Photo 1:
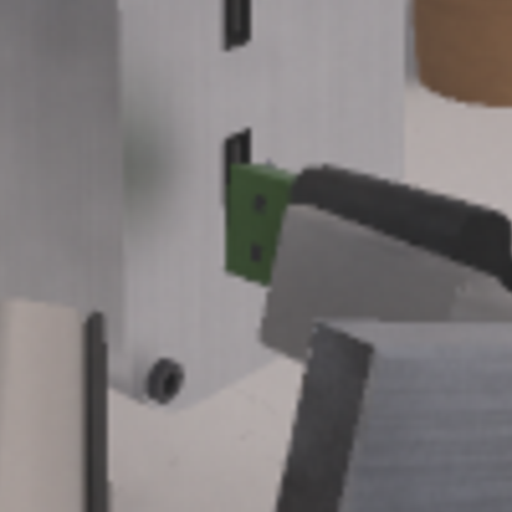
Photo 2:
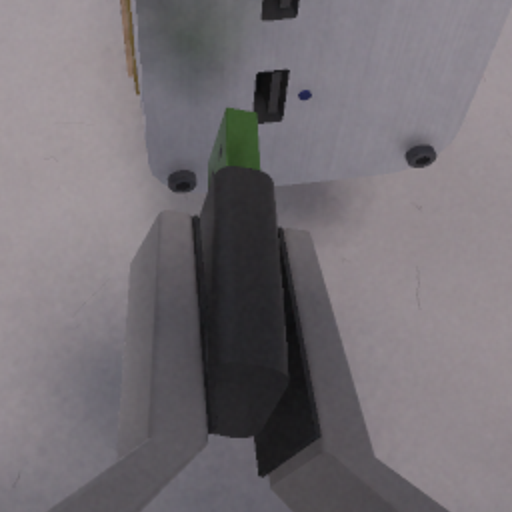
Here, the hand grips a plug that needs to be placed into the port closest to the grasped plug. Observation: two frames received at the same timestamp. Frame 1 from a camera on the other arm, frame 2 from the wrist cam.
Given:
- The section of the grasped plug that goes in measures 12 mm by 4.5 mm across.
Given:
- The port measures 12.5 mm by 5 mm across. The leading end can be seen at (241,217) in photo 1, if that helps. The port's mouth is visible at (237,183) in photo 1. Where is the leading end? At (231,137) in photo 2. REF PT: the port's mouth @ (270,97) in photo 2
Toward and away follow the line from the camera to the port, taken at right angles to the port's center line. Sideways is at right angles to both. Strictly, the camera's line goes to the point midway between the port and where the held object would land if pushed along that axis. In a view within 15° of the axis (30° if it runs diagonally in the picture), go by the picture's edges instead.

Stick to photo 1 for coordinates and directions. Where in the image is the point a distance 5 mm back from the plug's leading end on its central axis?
(270,226)
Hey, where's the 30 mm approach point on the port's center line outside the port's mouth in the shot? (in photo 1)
(453,258)
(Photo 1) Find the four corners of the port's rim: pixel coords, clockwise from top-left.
(223,138), (251,126), (252,227), (224,240)
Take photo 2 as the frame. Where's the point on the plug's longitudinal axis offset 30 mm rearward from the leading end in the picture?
(235,336)
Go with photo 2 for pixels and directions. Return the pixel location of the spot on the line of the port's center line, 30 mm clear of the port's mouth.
(327,289)
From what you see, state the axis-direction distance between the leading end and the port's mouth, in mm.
6.6 mm
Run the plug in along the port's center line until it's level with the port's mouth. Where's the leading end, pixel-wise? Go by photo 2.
(223,102)
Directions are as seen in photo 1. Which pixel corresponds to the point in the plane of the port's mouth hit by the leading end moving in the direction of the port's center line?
(197,201)
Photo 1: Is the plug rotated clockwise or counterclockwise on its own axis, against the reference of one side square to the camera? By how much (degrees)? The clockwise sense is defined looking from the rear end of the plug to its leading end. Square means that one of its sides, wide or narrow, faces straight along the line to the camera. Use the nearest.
Counterclockwise, 16°
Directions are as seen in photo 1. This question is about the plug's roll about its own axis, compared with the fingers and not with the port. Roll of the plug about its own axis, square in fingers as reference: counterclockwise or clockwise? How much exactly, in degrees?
Counterclockwise, 7°
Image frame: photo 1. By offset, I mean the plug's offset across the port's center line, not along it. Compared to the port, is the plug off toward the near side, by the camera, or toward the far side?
Toward the near side, 6.2 mm.
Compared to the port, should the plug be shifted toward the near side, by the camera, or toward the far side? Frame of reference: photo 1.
Toward the far side, 6.2 mm.
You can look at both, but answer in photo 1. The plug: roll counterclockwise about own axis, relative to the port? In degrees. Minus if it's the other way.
-12
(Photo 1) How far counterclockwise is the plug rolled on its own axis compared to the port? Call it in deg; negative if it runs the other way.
-12
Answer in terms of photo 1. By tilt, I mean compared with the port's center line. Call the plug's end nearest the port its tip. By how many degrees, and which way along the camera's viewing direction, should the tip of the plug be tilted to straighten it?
13° toward the camera
